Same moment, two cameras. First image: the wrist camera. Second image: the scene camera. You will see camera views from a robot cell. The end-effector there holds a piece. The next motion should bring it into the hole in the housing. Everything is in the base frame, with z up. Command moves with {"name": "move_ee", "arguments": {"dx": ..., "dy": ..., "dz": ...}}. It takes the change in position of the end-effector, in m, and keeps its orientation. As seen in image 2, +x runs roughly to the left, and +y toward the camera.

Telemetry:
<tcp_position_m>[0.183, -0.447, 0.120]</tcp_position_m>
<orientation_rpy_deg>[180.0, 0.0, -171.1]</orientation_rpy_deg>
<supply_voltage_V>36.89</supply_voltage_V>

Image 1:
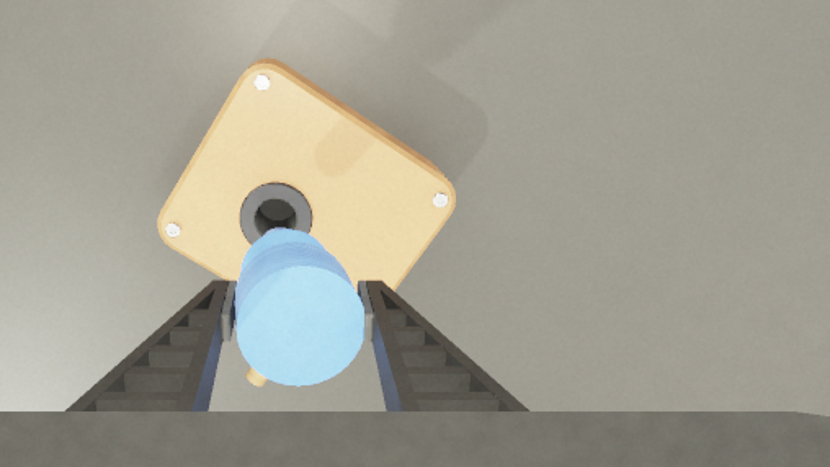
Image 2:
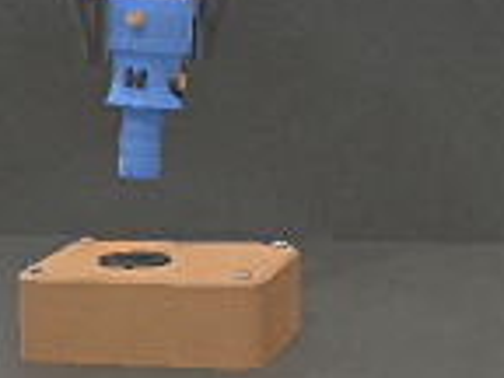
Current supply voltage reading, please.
36.89 V
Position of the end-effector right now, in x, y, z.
[0.183, -0.447, 0.120]
